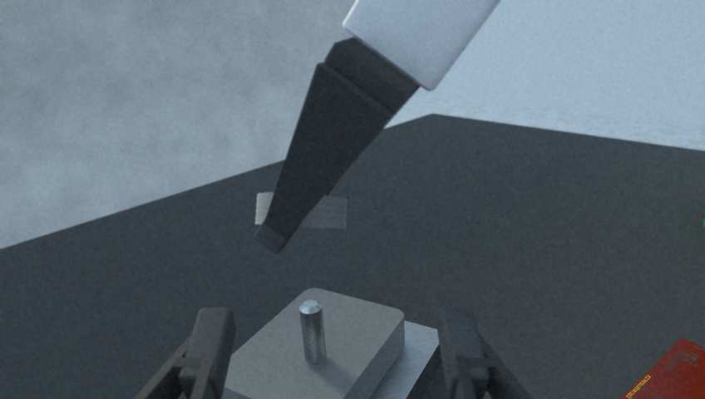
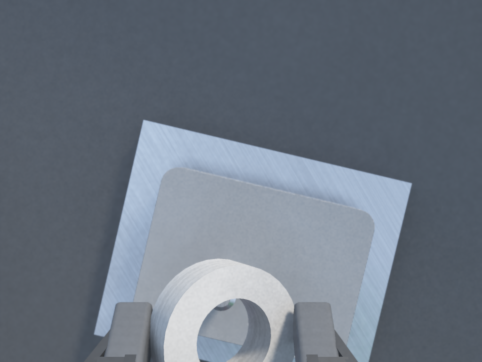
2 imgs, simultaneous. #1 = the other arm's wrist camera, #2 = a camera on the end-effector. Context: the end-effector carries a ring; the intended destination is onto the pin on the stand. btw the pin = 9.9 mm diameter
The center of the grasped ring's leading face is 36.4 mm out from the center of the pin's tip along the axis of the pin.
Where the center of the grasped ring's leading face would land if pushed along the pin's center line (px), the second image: (219, 295)

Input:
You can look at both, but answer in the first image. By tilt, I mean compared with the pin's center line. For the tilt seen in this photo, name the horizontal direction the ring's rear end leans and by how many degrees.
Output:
Right, 9°
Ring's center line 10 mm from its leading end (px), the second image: (230, 337)
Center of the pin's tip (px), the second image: (220, 297)
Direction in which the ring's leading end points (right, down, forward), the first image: [-0.05, 1.00, -0.07]
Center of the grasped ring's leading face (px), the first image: (300, 227)
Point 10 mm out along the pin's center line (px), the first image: (308, 283)
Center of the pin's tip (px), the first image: (310, 303)
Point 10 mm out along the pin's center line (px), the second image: (219, 304)
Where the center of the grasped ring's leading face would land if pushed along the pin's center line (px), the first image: (308, 304)

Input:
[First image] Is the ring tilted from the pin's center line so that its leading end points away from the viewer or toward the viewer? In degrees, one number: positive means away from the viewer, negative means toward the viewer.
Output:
-25

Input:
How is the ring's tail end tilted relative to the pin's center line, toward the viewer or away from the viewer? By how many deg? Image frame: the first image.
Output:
Away, 25 deg
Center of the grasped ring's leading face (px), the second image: (214, 327)
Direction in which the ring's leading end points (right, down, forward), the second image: [-0.45, 0.00, 0.90]
